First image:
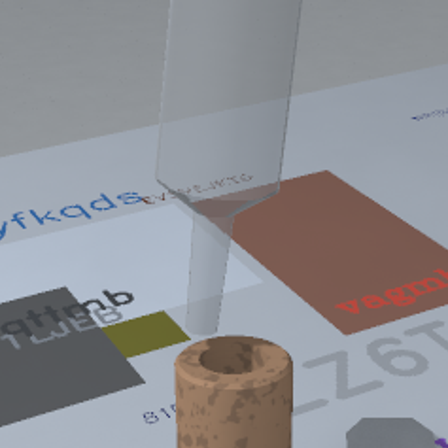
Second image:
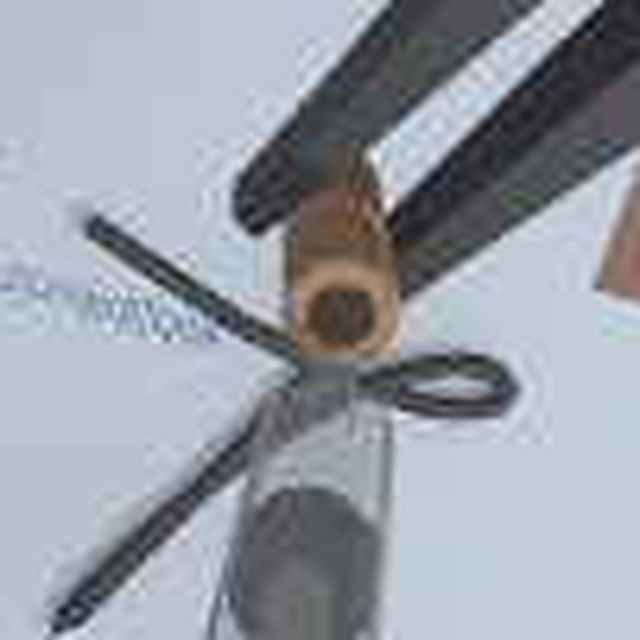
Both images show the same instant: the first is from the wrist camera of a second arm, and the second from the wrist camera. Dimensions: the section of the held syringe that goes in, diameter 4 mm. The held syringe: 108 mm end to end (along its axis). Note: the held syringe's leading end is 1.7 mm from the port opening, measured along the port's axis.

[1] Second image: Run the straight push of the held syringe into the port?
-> Not yet. Swing the held syringe's back end 6° to the right and 4° further from the camera, pivoting on its tip. Move the held syringe 5 mm nearer to the camera. Then guide it straight in.
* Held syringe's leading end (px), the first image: [201, 329]
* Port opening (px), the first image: [233, 358]
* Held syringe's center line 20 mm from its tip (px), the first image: [222, 135]
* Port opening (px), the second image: [341, 315]
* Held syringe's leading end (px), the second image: [339, 367]
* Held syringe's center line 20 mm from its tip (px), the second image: [322, 465]
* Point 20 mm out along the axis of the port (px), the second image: [350, 419]
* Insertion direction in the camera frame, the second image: [-0.01, -0.25, 0.97]
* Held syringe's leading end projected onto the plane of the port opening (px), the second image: [338, 359]
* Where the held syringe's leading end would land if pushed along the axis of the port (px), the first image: [201, 344]
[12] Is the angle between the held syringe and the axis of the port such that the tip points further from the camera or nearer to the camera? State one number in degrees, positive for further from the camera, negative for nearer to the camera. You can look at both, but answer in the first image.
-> -2
